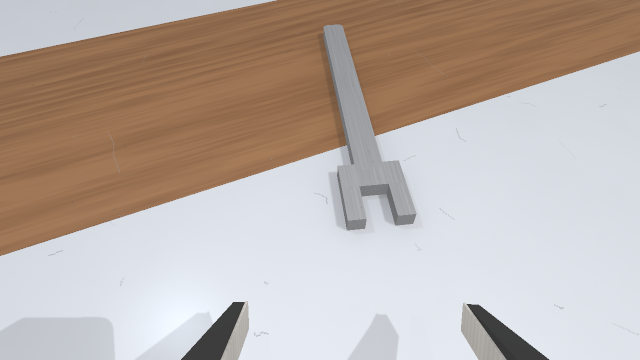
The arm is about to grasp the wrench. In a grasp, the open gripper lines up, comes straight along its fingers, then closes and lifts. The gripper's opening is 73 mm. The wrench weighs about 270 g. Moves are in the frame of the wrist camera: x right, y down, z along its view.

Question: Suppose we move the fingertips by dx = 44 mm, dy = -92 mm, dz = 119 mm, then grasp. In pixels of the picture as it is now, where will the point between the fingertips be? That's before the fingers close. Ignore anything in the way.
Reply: (403, 111)

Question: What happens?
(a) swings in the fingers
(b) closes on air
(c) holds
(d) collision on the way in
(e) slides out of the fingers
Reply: d

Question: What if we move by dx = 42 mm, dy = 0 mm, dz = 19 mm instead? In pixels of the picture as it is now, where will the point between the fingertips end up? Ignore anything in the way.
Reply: (455, 297)

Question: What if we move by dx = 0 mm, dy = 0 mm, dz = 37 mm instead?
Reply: (346, 284)

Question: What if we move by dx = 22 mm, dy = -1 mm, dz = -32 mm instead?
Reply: (452, 356)

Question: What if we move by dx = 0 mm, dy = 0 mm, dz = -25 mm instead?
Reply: (363, 349)
